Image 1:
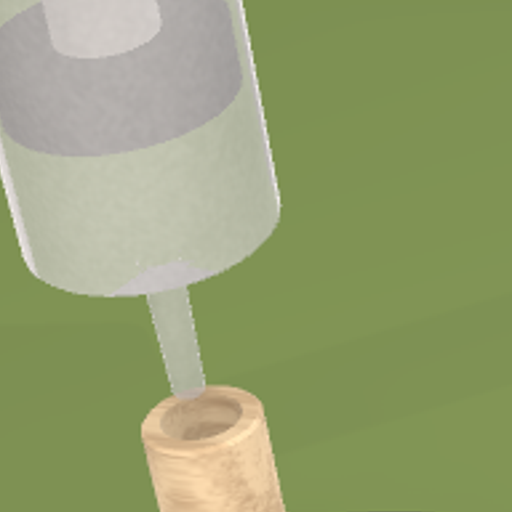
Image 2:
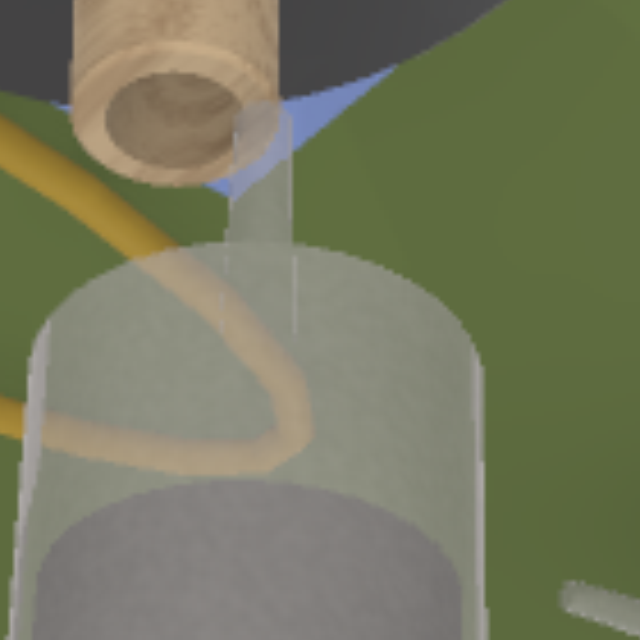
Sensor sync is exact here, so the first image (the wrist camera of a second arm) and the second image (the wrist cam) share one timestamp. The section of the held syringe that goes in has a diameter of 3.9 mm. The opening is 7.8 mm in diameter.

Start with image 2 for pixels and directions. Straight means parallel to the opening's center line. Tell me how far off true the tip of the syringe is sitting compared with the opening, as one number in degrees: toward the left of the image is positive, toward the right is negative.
-2°

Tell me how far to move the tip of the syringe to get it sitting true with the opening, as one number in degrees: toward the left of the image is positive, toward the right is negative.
2°

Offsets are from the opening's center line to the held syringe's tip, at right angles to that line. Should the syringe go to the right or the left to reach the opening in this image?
The left

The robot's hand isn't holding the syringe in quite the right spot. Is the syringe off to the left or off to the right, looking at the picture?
It's off to the right.
